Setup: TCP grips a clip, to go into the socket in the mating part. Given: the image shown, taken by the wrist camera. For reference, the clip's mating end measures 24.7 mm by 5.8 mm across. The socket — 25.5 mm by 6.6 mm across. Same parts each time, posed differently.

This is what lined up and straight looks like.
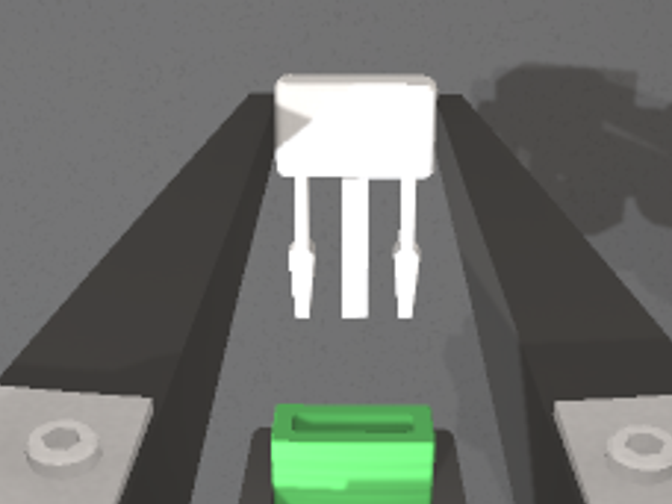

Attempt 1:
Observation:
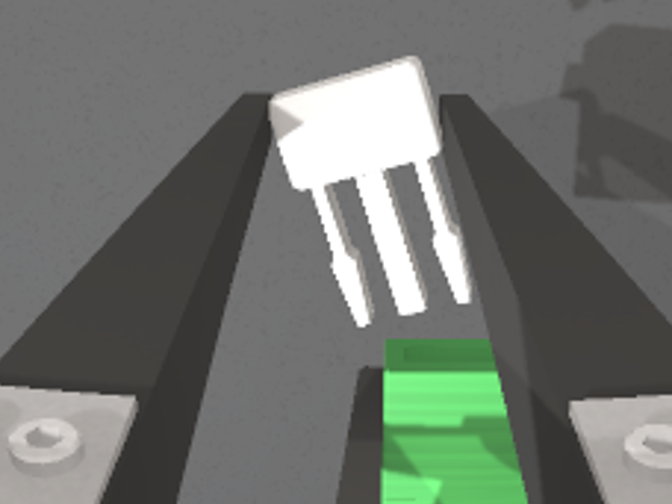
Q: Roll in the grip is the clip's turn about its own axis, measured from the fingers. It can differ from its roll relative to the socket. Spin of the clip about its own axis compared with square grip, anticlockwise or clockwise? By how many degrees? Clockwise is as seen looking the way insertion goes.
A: 9.0° clockwise

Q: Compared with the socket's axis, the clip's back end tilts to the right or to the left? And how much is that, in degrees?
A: 18.1° left
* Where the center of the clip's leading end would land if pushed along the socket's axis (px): [413, 353]
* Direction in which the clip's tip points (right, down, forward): [0.30, 0.94, 0.15]

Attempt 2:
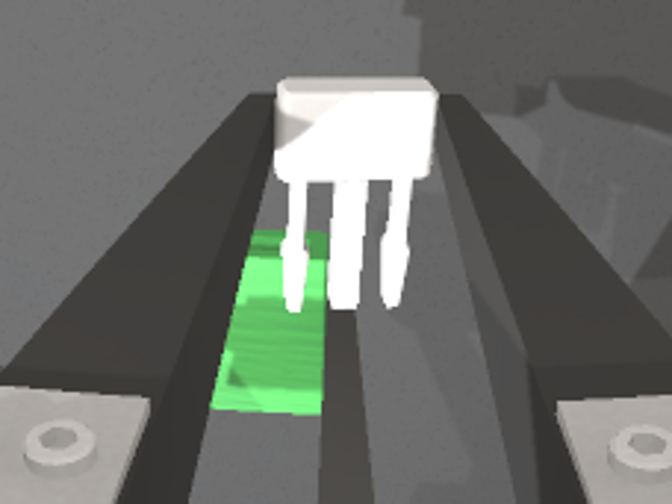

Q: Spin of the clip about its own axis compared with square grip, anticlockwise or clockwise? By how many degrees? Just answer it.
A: 11.8° anticlockwise

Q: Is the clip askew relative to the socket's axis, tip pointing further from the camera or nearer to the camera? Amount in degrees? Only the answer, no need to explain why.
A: 4.0° further

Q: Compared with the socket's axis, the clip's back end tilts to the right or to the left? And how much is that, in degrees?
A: 1.8° right
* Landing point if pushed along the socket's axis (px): [341, 304]
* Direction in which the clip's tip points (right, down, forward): [-0.08, 0.93, 0.35]

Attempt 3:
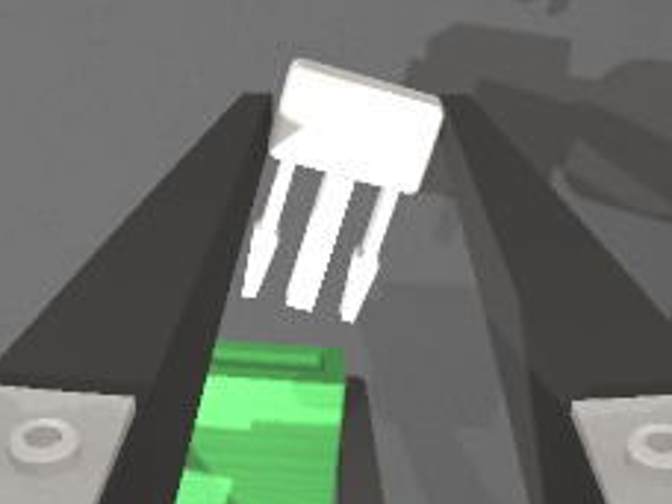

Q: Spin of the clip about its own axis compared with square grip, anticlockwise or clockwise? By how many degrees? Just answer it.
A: 3.4° anticlockwise

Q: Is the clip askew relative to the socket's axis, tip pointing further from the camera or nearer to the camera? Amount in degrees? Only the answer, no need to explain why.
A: 2.1° further

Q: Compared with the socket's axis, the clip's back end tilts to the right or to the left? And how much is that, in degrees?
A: 12.0° right
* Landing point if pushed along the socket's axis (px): [294, 356]
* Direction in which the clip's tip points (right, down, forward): [-0.30, 0.92, 0.24]
